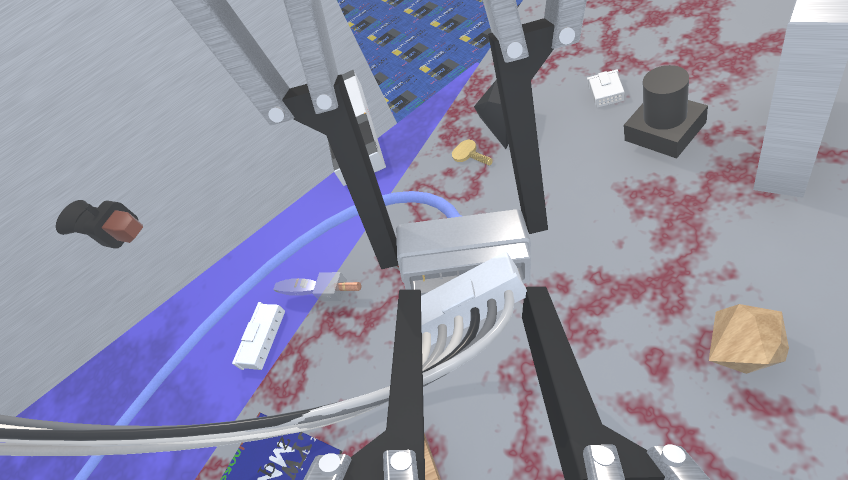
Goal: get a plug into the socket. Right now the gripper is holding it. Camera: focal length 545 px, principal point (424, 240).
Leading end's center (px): (461, 285)
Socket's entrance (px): (467, 278)
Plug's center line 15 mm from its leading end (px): (466, 314)
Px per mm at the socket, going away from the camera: 1.9
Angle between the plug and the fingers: 2°
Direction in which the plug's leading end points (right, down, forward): [-0.05, -0.53, 0.85]
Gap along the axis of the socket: 2.9 mm
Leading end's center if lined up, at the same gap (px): (468, 284)
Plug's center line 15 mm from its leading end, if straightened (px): (466, 320)
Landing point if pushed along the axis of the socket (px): (460, 279)
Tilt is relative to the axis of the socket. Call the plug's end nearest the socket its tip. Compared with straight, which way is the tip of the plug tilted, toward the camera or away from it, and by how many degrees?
Away from the camera, 11°
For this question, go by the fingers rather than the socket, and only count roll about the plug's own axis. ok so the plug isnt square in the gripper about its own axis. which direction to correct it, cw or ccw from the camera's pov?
cw
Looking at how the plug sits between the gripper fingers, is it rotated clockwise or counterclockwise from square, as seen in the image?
Counterclockwise
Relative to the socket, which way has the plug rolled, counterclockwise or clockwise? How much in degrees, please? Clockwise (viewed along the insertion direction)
Counterclockwise, 25°
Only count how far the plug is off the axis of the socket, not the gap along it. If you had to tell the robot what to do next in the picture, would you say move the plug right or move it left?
I'd say move it right.
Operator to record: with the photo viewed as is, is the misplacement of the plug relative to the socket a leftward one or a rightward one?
Leftward
